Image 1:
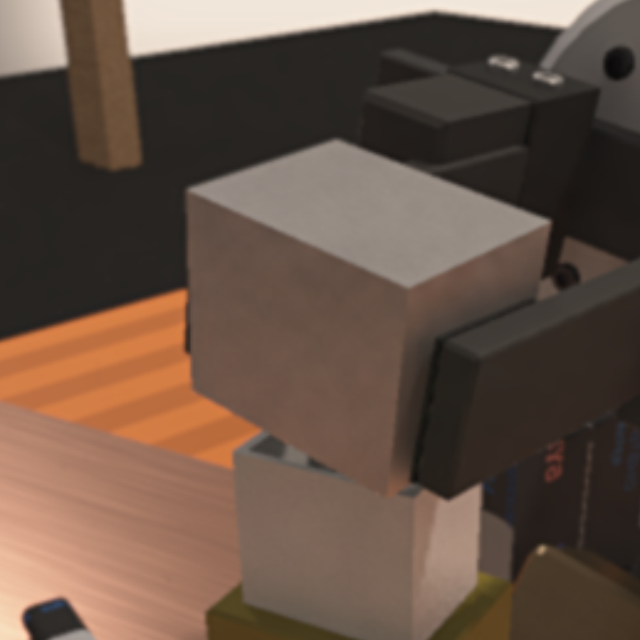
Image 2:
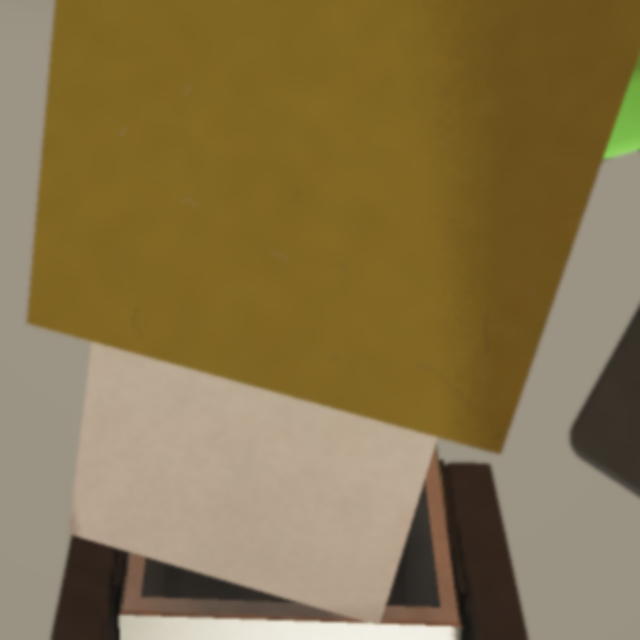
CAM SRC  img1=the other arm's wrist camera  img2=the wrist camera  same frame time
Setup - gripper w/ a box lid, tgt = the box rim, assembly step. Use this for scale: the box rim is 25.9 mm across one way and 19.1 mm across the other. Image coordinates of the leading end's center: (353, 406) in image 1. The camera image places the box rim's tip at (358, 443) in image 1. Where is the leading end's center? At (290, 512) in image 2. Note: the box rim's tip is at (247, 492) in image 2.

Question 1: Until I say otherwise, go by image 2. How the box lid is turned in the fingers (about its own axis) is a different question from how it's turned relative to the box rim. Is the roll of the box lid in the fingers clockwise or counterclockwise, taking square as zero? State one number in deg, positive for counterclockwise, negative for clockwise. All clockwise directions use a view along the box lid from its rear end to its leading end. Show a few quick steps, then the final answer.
Across its leading end, its midline runs from (133, 507) to (447, 518)
Square in the fingers, that would run from (133, 508) to (447, 517)
So it's rolled about 0°
Final answer: 0

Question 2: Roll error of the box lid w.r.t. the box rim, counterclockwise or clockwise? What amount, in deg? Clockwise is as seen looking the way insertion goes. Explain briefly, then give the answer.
Across its leading end, its midline runs from (133, 507) to (447, 518)
Matched to the box rim, that would run from (140, 484) to (448, 543)
So it's rolled about 11° clockwise
Final answer: clockwise, 11°

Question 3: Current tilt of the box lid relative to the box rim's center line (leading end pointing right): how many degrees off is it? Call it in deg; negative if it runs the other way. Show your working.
Leading end at (290, 512)
10 mm back along its center line: (287, 582)
If it were straight, that would be at (273, 583)
The difference has a component of 13.3 px right
At about 10.1 px/mm, that's 13.3 / 10.1 = 1.3 mm
Its rear end leans asin(1.3 / 10) = 7° that way, so its leading end points left
Final answer: -7

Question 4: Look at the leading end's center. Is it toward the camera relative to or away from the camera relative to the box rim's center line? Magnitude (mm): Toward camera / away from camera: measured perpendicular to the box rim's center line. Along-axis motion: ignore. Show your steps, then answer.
Image 2: leading end at (290, 512), box rim at (247, 492)
Image 1: leading end at (353, 406), box rim at (358, 443)
Let g be the gap along the axis, d the offset away from image 2's camera, and s the offset to the right in image 2
s ≈ 4.2 mm
In image 2 it looks 0.9 mm out along the axis: 0.7 g - 0.72 d + 0.02 s = 0.9
In image 1 it looks 4.3 mm out along the axis: 0.9 g - 0.37 d - 0.24 s = 4.3
Solving: g = 9.0 mm, d = 7.7 mm
Final answer: away, 7.7 mm

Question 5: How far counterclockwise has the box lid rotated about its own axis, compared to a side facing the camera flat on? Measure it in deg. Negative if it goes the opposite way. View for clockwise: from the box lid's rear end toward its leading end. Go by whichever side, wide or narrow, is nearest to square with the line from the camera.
-2

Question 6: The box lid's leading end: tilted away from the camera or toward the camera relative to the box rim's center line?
toward

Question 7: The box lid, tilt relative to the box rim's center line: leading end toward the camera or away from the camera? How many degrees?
toward, 3°

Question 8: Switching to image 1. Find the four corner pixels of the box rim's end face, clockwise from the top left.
(231, 451), (311, 396), (483, 435), (413, 498)

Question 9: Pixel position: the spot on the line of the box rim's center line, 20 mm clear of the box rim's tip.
(356, 290)

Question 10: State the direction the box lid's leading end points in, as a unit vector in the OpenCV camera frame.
[-0.06, 0.77, 0.63]

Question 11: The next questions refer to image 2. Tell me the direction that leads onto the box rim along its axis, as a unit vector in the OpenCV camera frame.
[0.15, -0.87, -0.47]

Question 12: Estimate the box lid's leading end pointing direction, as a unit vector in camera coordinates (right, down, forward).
[0.01, -0.86, -0.51]

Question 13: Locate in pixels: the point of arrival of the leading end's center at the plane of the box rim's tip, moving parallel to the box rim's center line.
(307, 442)

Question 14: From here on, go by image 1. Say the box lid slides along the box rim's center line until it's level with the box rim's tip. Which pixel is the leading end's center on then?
(354, 475)
